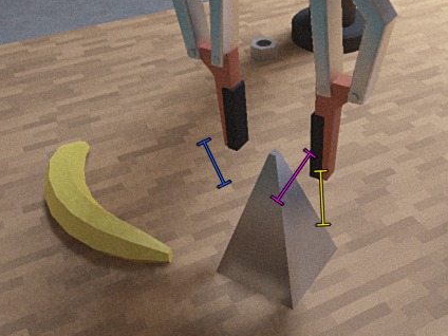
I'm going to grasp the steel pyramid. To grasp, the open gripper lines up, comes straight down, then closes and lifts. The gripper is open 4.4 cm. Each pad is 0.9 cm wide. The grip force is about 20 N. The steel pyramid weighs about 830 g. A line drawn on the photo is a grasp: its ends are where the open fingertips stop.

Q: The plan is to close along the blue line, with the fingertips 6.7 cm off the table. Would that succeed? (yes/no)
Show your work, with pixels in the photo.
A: Open fingertips: (203, 141) and (224, 184)
Way in: clear.
Between the pads: nothing. They close 2.1 cm to the side of it.
Answer: no
